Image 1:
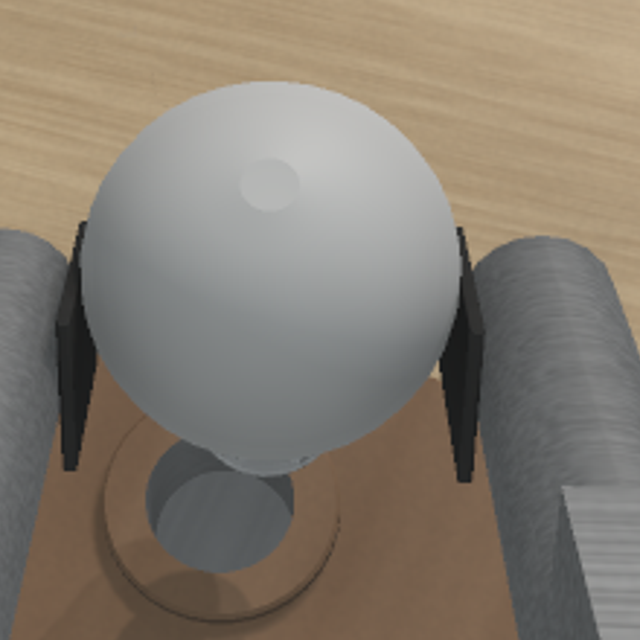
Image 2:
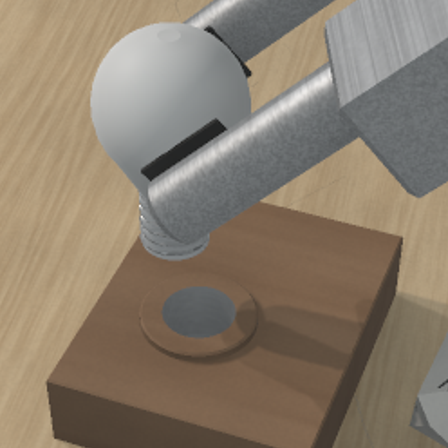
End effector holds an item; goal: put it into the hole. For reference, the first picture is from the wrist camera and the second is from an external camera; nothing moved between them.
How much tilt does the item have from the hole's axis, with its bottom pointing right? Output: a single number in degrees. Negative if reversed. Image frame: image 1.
-1

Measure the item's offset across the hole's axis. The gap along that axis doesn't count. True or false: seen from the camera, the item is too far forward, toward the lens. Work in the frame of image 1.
False

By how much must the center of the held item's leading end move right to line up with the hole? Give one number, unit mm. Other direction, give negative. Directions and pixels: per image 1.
-4.6

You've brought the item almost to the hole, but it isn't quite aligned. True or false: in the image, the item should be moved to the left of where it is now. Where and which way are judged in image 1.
True
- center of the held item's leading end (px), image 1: [266, 408]
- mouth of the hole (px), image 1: [219, 499]
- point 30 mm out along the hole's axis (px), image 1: [200, 375]
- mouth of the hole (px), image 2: [198, 311]
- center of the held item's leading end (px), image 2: [175, 239]
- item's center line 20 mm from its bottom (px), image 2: [172, 141]
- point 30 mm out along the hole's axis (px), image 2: [196, 175]
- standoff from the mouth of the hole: 13.1 mm
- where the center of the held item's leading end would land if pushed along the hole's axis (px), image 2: [177, 295]
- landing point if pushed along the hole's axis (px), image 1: [268, 459]
